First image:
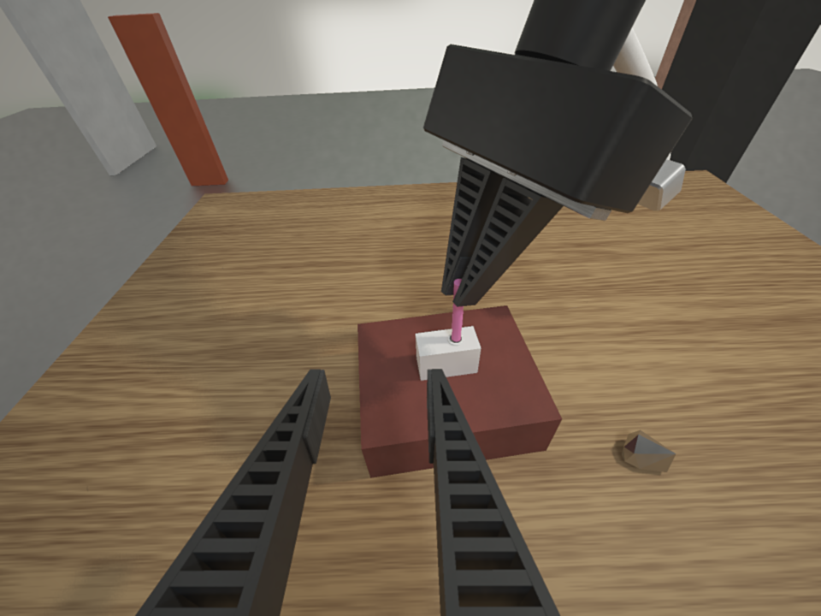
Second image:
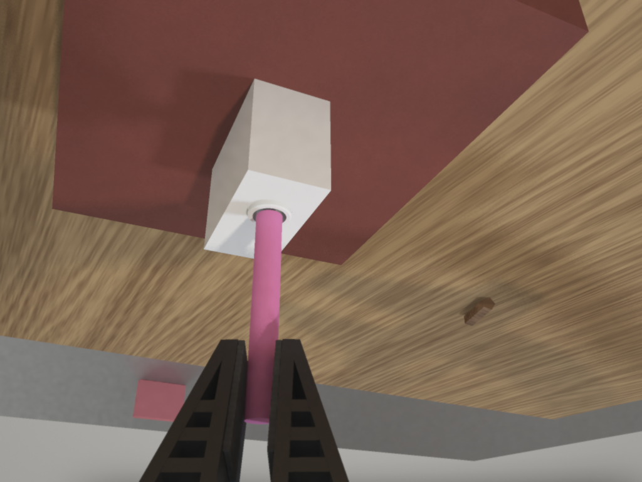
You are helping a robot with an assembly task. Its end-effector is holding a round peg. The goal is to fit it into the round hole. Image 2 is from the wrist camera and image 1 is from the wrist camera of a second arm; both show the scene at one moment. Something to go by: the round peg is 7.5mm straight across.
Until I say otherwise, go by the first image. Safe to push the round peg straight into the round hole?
Yes. It's lined up and straight, so push it straight in.
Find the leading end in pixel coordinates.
[456, 338]
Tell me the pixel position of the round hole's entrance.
[455, 338]
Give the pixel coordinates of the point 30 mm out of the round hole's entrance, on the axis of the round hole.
[457, 311]
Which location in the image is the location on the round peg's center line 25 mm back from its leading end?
[457, 315]
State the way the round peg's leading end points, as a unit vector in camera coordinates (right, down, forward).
[0.04, 0.72, 0.70]
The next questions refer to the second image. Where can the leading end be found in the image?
[269, 216]
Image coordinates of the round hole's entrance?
[269, 217]
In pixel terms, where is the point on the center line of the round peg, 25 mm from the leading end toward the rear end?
[265, 297]
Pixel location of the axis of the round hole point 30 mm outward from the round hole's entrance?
[264, 315]
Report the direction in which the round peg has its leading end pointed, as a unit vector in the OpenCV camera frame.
[0.00, -0.88, 0.48]
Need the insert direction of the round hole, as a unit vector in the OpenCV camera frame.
[0.00, -0.88, 0.48]
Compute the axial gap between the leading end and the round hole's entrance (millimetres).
0 mm
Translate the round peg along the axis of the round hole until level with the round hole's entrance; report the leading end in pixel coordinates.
[269, 216]
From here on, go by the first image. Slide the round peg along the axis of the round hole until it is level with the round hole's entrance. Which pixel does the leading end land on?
[456, 338]
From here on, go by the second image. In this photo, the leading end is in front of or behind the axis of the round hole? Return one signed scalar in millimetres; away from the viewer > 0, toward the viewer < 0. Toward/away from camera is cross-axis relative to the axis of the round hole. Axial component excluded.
0
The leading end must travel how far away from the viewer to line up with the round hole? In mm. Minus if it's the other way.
0
